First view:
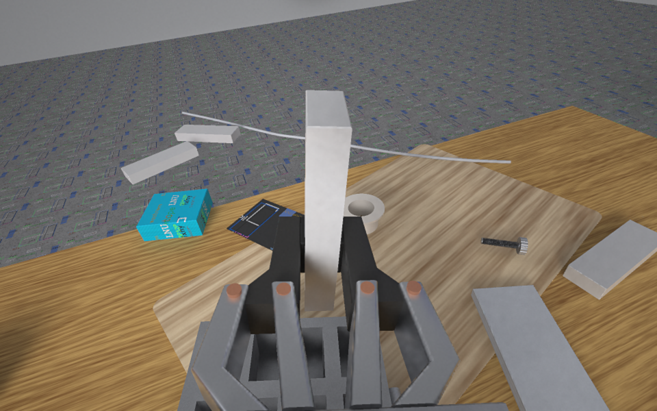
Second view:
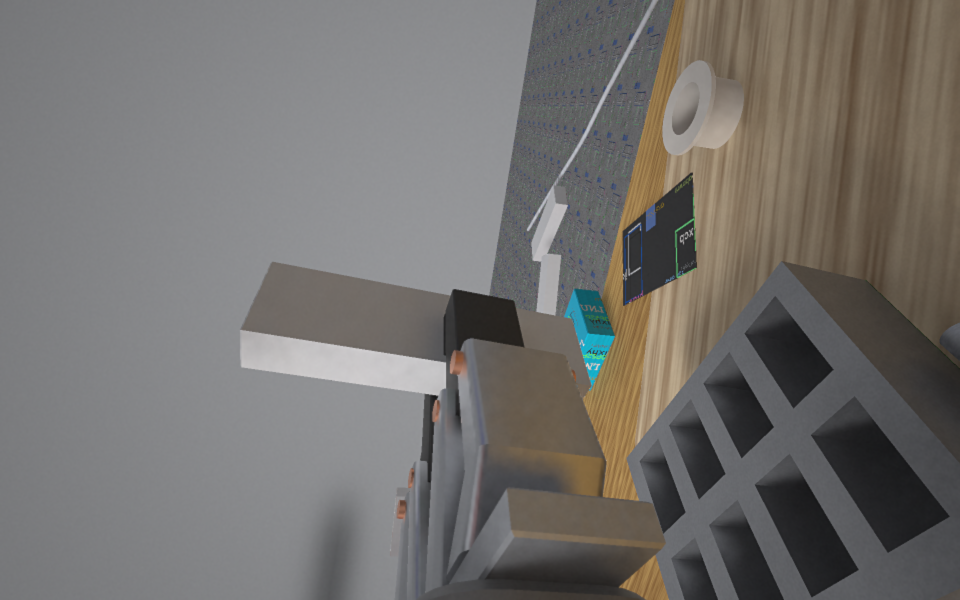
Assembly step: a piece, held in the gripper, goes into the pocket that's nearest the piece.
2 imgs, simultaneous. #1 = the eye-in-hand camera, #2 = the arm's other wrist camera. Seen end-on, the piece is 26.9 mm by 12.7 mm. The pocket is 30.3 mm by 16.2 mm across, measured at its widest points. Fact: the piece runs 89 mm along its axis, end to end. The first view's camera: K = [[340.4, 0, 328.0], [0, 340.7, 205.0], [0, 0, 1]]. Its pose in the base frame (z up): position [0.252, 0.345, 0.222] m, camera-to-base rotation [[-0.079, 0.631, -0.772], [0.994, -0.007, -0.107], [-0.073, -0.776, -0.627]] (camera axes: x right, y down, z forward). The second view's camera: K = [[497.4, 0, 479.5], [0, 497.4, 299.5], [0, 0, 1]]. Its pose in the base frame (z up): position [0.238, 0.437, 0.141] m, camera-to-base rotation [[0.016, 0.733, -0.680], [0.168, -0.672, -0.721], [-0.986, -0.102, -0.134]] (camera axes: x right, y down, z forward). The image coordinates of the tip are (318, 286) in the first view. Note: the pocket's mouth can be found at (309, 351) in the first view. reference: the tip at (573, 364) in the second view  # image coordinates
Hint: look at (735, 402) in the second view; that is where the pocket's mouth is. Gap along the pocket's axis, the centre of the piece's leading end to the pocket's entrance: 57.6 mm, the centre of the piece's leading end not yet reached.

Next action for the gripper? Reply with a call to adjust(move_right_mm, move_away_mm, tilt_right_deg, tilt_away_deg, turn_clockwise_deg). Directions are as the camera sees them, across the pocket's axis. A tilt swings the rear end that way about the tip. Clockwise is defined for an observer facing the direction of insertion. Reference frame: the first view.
adjust(-4.2, -1.0, -1, 1, 0)

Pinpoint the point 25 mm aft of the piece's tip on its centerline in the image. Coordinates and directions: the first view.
(319, 249)

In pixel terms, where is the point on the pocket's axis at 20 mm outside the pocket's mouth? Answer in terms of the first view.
(309, 332)

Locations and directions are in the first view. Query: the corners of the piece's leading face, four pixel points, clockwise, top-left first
(305, 265), (329, 264), (332, 310), (305, 310)

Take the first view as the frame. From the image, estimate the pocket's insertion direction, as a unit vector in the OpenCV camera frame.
[-0.03, 0.78, 0.62]

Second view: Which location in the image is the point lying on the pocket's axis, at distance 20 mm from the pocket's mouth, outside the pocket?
(679, 394)

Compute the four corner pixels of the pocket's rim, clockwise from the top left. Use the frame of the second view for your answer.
(729, 351), (774, 427), (741, 458), (703, 383)

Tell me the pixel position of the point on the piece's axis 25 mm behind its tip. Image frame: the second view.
(492, 351)

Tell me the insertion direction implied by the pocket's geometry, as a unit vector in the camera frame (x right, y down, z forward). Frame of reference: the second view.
[0.96, 0.18, 0.20]

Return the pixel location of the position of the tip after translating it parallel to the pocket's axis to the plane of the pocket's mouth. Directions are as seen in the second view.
(741, 392)

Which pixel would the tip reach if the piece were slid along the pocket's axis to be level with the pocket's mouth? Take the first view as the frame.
(317, 349)
